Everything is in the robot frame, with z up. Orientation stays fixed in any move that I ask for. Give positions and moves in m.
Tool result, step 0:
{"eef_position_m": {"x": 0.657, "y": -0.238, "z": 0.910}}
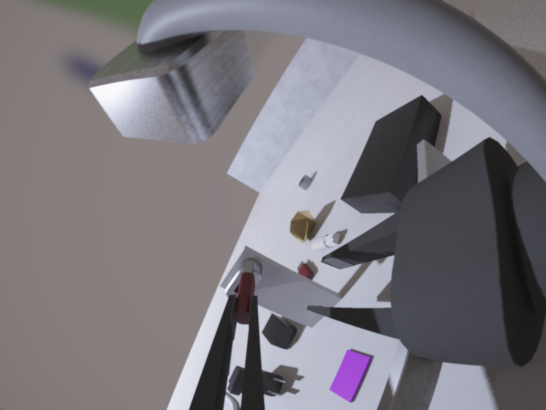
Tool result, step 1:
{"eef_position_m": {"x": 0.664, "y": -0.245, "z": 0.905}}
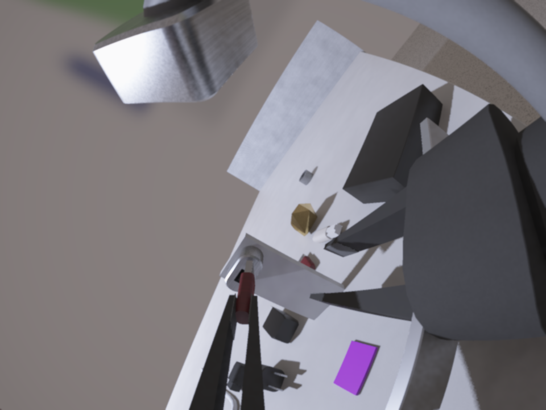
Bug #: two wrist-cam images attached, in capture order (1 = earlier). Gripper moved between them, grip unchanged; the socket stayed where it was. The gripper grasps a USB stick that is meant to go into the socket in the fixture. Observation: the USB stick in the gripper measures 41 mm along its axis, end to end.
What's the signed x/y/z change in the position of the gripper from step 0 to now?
{"x": 0.007, "y": -0.007, "z": -0.005}
